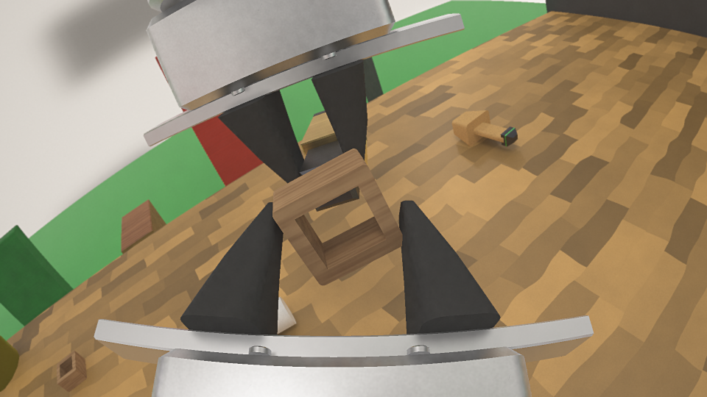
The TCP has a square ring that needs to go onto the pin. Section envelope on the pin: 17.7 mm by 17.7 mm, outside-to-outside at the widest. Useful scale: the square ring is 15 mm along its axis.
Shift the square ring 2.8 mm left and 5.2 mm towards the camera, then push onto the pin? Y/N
No. That move goes the wrong way. Tilt the square ring's rear end 10.8° left and 4.2° away from the camera, pivoting on its leading end. Roll it 6.6° clockwise, as seen from its rear end. Move the square ring 2.8 mm left and 5.2 mm away from the camera. Then slide it straight on.

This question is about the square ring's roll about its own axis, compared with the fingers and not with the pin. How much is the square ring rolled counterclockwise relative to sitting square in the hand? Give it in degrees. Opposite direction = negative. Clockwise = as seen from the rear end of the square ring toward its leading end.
25.5

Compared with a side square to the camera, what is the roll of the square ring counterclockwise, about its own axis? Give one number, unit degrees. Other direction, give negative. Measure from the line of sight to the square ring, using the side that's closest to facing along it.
11.6

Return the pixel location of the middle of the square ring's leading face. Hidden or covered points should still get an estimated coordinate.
(334, 206)

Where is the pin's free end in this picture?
(329, 188)

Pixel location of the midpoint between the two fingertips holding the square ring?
(340, 210)

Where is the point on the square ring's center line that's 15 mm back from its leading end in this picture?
(342, 229)

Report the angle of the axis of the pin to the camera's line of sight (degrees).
25.6°

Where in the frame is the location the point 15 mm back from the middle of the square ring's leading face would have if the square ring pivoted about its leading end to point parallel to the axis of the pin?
(331, 232)

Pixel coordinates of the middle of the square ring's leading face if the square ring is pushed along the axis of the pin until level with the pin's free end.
(338, 176)

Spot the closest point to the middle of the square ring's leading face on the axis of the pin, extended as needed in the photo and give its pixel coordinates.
(323, 219)

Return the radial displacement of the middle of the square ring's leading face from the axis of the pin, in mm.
6.0 mm
